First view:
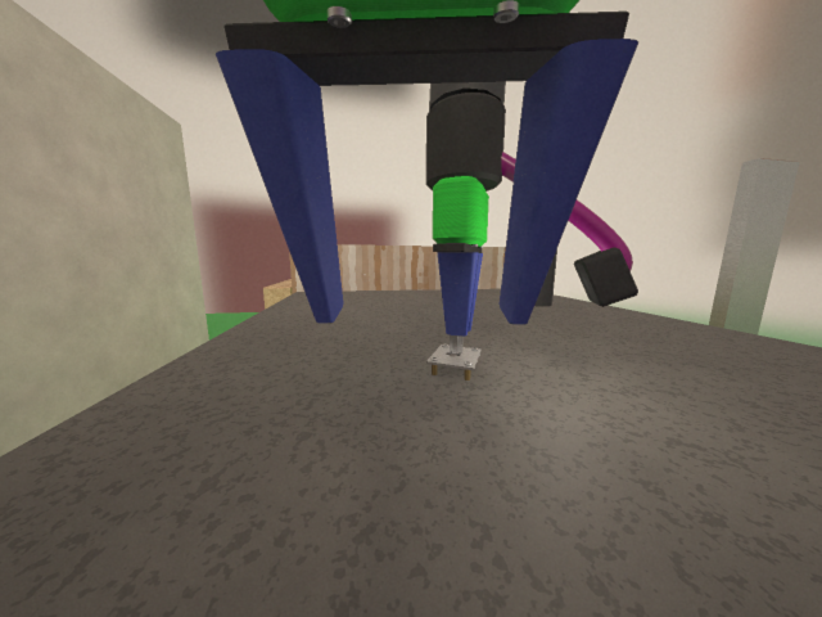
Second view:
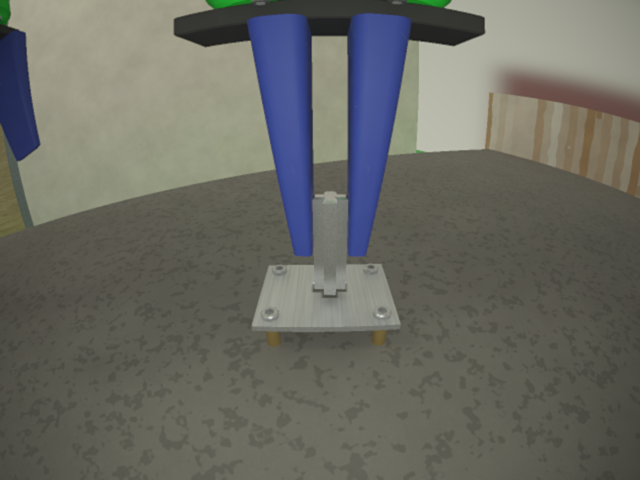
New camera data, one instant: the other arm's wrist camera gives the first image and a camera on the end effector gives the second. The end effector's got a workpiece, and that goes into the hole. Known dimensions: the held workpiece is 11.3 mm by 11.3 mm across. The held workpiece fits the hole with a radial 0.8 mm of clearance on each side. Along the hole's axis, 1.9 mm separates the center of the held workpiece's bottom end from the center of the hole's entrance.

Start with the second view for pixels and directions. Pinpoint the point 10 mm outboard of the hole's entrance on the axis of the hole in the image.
(329, 265)
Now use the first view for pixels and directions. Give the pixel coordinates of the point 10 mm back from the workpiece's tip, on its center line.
(456, 341)
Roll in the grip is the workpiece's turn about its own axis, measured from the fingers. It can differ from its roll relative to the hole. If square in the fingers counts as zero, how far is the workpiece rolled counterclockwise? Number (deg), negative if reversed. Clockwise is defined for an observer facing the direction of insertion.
0
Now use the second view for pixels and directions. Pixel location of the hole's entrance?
(329, 287)
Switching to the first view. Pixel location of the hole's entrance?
(452, 353)
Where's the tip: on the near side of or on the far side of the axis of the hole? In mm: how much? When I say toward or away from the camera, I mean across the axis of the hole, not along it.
Near side, 0.5 mm
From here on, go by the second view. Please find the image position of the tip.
(329, 287)
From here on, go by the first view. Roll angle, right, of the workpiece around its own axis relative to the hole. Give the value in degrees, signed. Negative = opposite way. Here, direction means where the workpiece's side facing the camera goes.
-2
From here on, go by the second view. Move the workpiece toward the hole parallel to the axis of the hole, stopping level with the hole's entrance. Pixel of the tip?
(329, 291)
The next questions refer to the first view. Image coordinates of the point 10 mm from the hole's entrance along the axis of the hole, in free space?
(453, 343)
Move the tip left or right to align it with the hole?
Left
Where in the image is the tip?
(456, 352)
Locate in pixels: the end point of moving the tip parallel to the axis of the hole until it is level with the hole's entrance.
(455, 354)
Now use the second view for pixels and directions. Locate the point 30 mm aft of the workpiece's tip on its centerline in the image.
(330, 211)
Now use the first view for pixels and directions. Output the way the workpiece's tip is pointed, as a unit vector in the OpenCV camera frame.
[0.00, 0.98, 0.17]
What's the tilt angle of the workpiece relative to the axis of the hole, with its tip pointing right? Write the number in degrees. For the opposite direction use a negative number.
1
